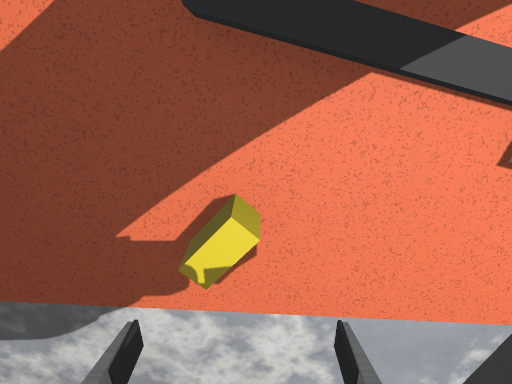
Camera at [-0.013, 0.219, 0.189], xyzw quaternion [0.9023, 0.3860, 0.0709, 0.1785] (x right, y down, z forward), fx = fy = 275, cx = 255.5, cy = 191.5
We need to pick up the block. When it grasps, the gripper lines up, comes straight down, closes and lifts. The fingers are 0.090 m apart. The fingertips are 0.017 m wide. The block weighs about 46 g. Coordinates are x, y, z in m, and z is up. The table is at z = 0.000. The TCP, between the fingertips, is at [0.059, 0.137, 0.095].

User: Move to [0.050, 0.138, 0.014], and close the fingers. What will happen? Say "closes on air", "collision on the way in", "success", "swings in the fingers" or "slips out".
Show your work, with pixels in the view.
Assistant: Open fingertips: [176, 230] and [300, 230]
Their height above the table: 0.014 m
Way in: clear.
The fingers overlap it by 0.024 m from their tips.
Width at the pads: 0.042 m
Once gripped, the pads press on it head-on.
Weight: about 46 g
Center of mass: [221, 239], 0.007 m horizontally from the middle of where it's gripped
The pads can hold that.
Answer: success
